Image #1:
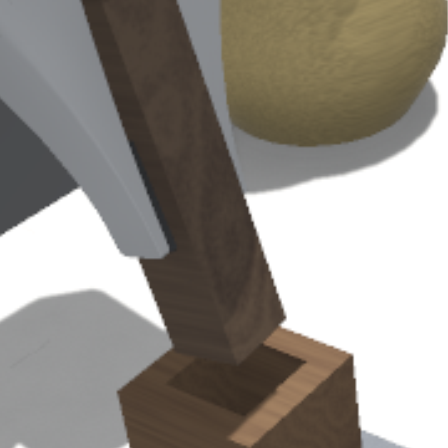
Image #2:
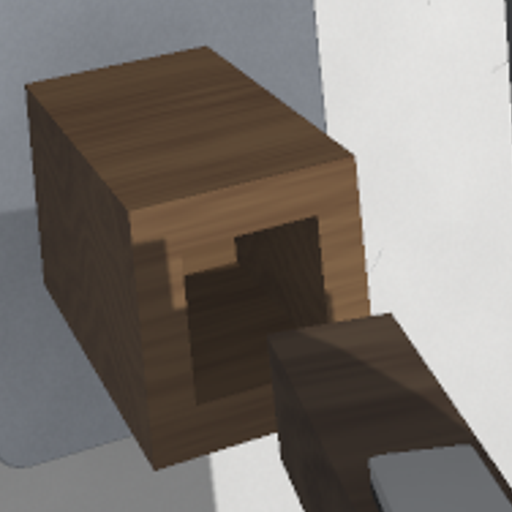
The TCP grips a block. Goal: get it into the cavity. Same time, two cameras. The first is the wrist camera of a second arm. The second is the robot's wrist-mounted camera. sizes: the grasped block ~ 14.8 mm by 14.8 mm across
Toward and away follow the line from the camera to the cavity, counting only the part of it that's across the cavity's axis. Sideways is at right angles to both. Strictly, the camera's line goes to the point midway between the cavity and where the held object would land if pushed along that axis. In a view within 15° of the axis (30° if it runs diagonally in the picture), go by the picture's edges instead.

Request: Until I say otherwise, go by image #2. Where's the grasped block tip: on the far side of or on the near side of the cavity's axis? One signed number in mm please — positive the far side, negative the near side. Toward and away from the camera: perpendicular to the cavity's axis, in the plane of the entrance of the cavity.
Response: 4.2
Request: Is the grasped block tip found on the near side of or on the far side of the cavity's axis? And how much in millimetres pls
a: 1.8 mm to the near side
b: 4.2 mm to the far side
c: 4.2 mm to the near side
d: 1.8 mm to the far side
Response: b
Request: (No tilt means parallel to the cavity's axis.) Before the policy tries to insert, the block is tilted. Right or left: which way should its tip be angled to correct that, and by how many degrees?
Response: Left, 10 degrees
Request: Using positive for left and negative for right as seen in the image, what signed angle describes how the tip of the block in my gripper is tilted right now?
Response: -10°
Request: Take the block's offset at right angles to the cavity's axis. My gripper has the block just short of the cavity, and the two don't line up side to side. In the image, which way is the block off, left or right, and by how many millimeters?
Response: Right, 0.9 mm
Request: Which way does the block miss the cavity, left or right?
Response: right
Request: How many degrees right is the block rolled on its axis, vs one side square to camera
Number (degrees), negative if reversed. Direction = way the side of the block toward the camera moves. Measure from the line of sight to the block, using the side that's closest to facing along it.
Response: 22
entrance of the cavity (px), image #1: (236, 372)
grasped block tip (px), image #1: (232, 338)
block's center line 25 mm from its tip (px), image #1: (189, 222)
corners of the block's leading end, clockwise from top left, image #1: (181, 354), (227, 312), (283, 322), (238, 365)
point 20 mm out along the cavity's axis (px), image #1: (223, 287)
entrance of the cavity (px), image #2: (257, 308)
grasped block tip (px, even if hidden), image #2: (333, 381)
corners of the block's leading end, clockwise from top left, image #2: (270, 335), (384, 314), (395, 427), (283, 448)
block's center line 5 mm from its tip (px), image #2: (351, 413)
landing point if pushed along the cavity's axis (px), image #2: (282, 325)
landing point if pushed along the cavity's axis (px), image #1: (240, 386)
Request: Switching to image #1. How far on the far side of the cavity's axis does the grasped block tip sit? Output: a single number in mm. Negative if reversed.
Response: -4.3
